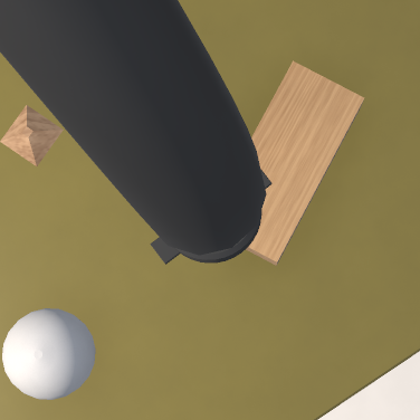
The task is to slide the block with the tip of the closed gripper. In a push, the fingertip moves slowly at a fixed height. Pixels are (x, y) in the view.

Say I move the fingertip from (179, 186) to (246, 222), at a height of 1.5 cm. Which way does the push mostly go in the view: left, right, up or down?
right

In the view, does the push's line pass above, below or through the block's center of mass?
Below it

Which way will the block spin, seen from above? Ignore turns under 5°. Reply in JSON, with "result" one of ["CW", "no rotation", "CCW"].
{"result": "CCW"}
